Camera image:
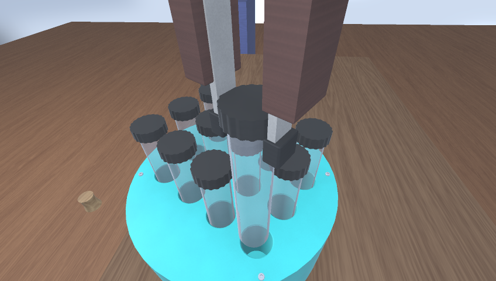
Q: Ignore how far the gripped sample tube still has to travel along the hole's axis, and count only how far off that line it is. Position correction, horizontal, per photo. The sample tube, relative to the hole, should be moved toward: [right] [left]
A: Right
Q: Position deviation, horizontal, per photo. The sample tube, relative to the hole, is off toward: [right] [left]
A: Left
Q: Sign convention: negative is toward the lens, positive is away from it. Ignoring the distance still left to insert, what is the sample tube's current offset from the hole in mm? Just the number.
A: 1.8
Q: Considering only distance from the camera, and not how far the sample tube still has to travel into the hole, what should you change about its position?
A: Move it closer to the camera
